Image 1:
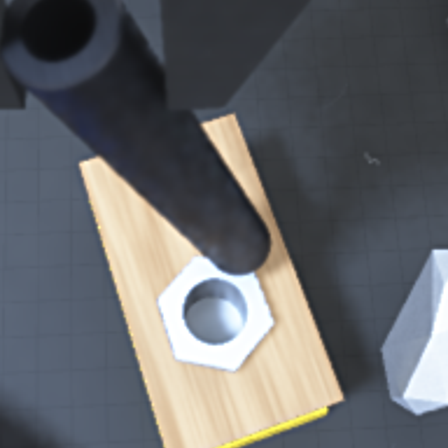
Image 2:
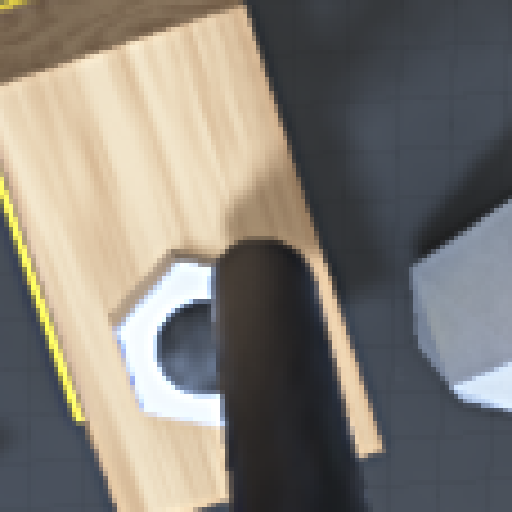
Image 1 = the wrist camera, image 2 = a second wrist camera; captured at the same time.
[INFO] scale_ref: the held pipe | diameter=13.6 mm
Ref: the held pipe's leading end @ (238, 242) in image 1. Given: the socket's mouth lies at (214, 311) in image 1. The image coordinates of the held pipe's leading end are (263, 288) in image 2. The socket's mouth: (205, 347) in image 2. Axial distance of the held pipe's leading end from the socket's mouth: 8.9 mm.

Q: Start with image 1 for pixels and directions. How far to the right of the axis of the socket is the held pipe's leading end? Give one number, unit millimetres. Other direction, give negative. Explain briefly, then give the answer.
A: Tip at (238, 242), socket at (214, 311)
Gap along the axis ≈ 8.9 mm
Pushed straight in, it lands at (236, 252)
Its miss has a component of 22.5 px to the right
Scale that way ≈ 4.75 px/mm
Offset = 22.5 / 4.75 = 4.7 mm
=> 4.7

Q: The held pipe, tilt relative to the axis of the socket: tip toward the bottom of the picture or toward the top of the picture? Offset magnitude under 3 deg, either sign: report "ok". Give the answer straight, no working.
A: ok

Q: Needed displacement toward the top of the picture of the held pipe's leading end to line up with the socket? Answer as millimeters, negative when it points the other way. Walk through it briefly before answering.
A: Tip at (238, 242), socket at (214, 311)
Gap along the axis ≈ 8.9 mm
Pushed straight in, it lands at (236, 252)
Its miss has a component of 59.1 px toward the top of the picture
Scale that way ≈ 4.79 px/mm
Offset = 59.1 / 4.79 = 12.3 mm
=> -12.3

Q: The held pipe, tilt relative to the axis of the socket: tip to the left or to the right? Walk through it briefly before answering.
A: Tip at (238, 242)
50 mm back along its center line: (179, 172)
If it were straight, that would be at (253, 168)
The difference has a component of 73.6 px to the left
At about 6.53 px/mm, that's 73.6 / 6.53 = 11.3 mm
Its tail end leans asin(11.3 / 50) = 13° that way, so its tip points to the right
=> Right
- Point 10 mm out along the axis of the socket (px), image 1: (215, 303)
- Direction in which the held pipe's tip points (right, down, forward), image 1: [0.23, 0.39, 0.90]
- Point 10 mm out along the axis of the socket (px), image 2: (226, 384)
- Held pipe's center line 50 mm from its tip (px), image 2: (298, 502)
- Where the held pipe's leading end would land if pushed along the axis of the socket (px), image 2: (243, 259)

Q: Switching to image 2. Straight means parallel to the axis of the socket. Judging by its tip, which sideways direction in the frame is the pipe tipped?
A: Right

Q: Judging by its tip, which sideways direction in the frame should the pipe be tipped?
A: Left

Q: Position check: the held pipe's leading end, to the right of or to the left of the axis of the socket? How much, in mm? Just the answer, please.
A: Right, 4.7 mm

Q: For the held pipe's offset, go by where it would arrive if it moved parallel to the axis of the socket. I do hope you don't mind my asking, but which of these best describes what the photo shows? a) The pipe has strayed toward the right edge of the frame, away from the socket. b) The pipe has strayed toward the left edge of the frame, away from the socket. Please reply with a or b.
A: a
